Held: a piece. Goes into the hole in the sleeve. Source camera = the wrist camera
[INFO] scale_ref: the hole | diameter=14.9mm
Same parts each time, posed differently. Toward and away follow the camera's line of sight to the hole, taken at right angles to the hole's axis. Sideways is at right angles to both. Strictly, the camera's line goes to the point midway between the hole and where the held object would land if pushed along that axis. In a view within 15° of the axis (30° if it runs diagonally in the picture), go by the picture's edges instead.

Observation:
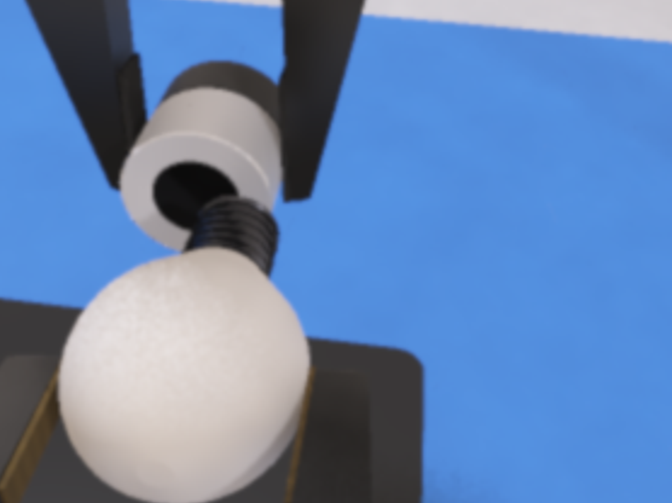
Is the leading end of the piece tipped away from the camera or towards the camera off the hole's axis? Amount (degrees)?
Away, 0.6°
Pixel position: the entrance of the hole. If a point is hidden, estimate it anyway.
x=196, y=197
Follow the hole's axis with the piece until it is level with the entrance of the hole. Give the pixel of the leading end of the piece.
x=248, y=199
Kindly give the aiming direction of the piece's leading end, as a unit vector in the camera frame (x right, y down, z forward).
[0.02, -0.52, 0.86]

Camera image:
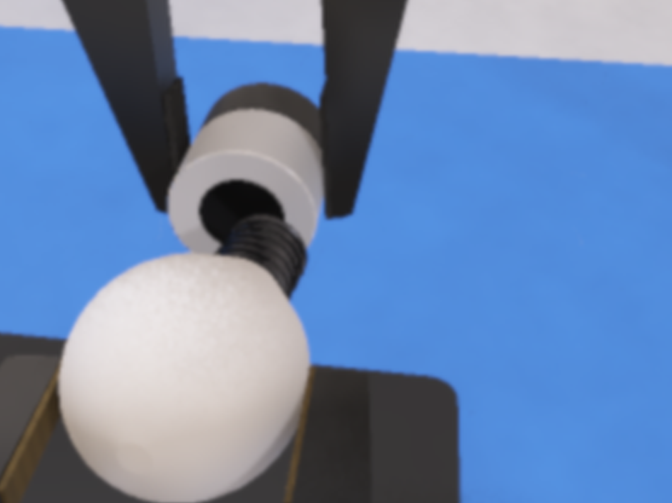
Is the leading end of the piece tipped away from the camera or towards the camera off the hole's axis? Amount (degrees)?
Away, 2.6°
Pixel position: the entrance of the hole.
x=241, y=215
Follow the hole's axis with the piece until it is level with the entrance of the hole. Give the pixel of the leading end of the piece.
x=278, y=217
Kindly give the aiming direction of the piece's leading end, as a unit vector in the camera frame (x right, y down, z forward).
[0.16, -0.40, 0.90]

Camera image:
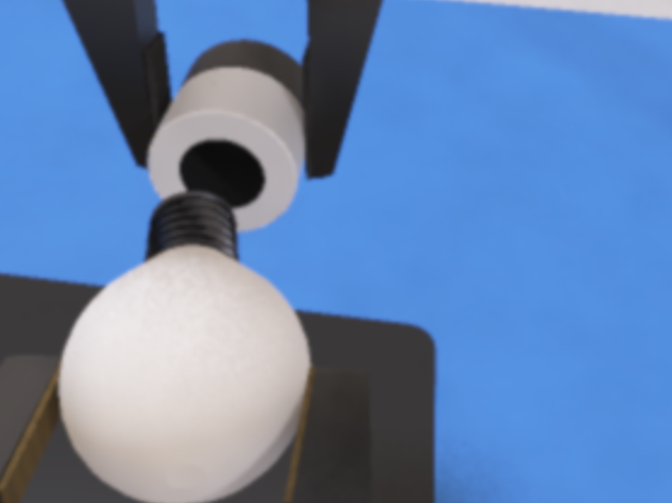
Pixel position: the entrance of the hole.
x=222, y=175
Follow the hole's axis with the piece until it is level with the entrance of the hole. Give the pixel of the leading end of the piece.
x=212, y=174
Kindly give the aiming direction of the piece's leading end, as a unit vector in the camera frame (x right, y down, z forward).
[-0.19, -0.55, 0.81]

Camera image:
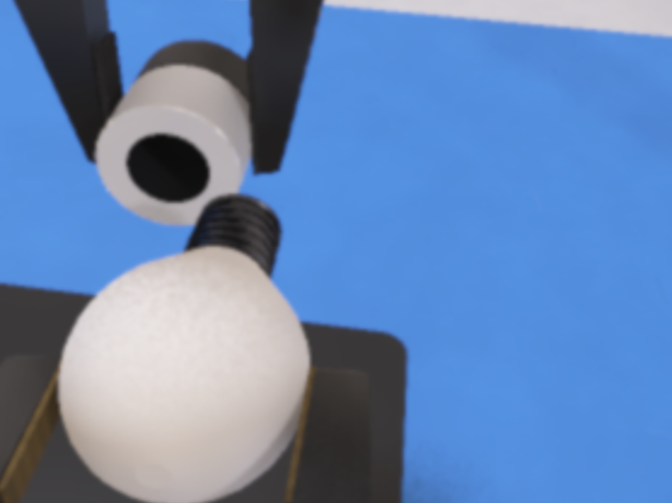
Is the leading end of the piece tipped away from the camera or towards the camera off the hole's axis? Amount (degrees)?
Towards, 0.6°
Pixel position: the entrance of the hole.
x=168, y=169
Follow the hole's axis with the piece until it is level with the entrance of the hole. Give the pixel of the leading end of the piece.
x=260, y=167
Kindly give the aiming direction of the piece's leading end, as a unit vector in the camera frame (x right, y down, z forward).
[0.04, -0.53, 0.85]

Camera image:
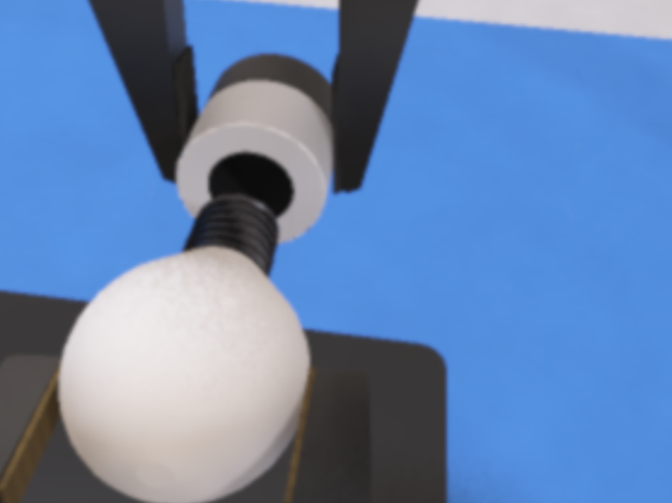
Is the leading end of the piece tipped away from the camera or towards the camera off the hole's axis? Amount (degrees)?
0.0°
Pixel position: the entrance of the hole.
x=250, y=188
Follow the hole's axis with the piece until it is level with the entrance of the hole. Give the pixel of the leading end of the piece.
x=250, y=188
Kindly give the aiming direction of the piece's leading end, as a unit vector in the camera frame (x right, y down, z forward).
[0.02, -0.53, 0.85]

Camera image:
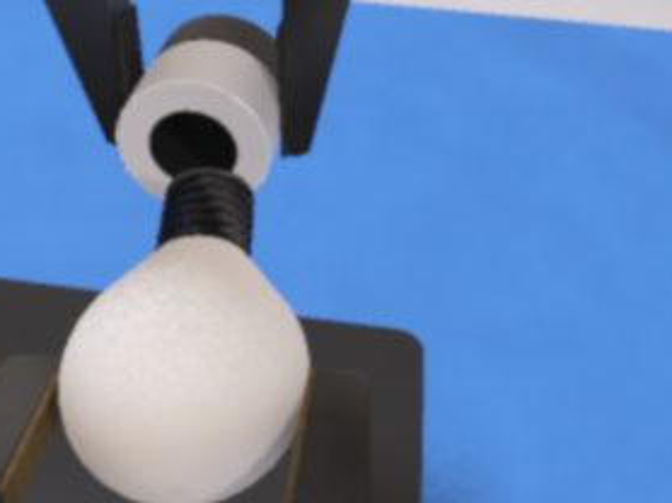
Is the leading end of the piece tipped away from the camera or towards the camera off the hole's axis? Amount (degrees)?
Towards, 9.3°
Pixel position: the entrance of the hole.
x=193, y=149
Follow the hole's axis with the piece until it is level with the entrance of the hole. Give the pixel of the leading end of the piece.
x=226, y=154
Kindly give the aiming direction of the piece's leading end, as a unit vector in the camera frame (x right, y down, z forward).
[-0.08, -0.70, 0.71]

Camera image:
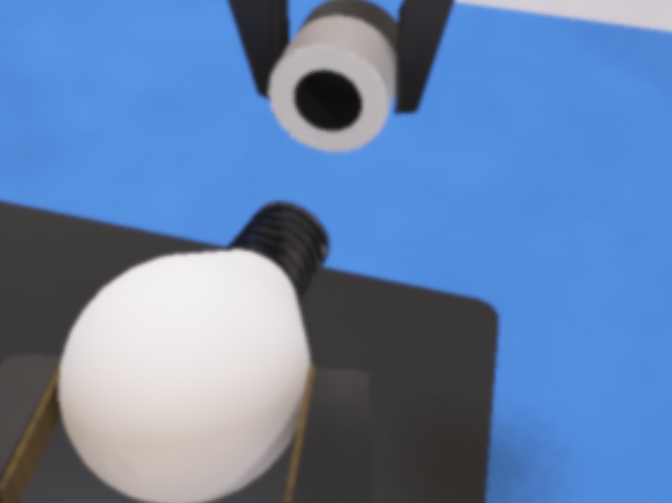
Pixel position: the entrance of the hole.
x=327, y=101
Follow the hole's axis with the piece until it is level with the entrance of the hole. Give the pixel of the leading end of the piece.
x=356, y=86
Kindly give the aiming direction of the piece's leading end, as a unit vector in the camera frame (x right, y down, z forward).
[0.29, -0.49, 0.82]

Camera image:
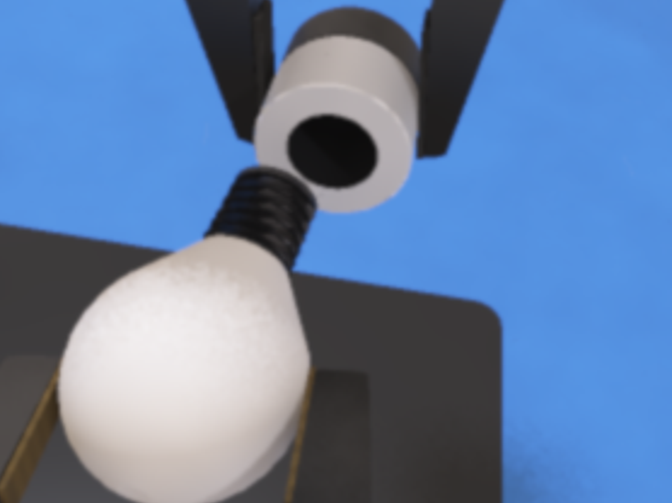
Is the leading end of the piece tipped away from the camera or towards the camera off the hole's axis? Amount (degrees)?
Towards, 14.9°
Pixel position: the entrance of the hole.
x=332, y=152
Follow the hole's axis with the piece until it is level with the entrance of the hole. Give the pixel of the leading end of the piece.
x=288, y=159
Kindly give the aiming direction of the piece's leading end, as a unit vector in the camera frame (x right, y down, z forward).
[0.25, -0.72, 0.65]
